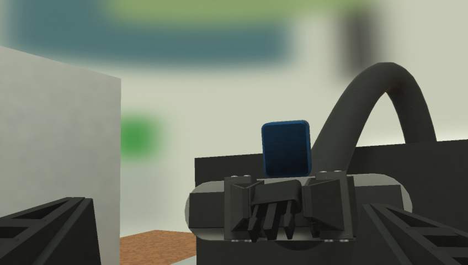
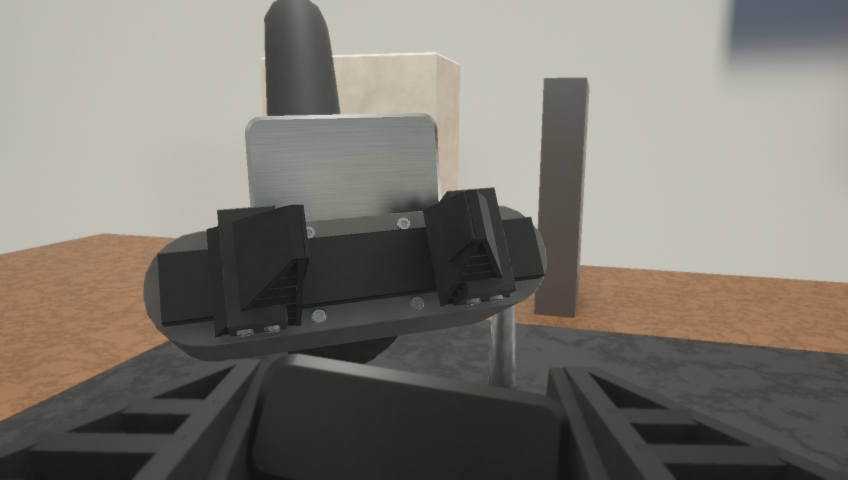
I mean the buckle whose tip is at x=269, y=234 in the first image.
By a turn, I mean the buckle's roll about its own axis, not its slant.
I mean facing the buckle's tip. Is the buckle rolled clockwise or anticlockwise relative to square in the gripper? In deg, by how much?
anticlockwise, 8°

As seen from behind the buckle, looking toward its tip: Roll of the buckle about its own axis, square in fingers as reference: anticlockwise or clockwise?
clockwise

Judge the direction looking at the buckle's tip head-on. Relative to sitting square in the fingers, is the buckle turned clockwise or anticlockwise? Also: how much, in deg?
anticlockwise, 8°
